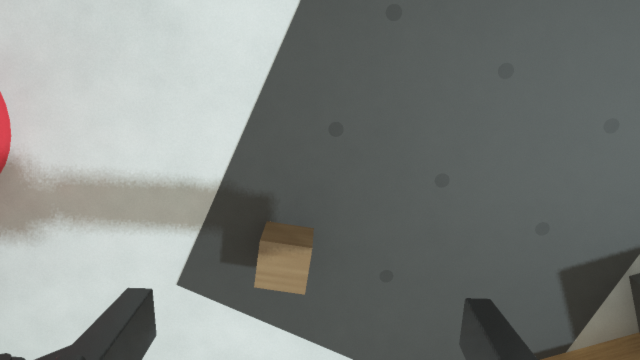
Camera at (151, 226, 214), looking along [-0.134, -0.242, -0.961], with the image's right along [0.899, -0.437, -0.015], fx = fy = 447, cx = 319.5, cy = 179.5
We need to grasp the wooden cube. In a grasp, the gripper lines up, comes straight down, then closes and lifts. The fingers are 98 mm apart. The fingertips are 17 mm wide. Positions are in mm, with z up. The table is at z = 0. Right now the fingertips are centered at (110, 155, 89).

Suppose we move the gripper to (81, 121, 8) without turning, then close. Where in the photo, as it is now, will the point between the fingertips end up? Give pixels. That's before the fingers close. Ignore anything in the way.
(292, 301)

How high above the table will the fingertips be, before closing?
8 mm

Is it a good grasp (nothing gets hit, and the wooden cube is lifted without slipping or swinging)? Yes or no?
No

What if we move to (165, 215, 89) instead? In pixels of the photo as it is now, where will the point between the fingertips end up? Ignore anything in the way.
(391, 65)

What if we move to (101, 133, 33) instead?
(316, 292)

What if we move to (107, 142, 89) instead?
(317, 351)

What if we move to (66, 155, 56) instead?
(212, 312)

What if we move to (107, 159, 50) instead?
(299, 257)

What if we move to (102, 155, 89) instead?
(284, 327)
